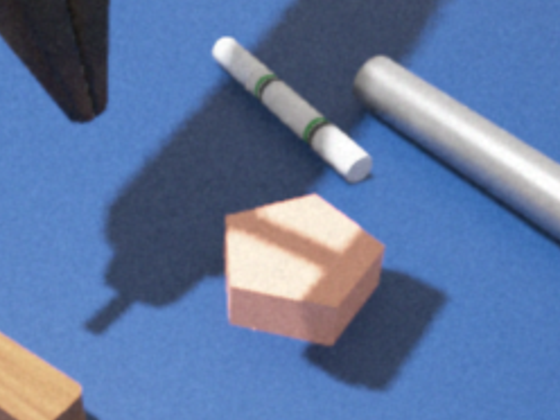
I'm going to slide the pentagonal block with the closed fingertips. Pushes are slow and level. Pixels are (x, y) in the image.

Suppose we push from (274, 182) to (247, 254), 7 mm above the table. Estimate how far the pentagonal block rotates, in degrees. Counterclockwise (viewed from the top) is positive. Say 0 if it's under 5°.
26
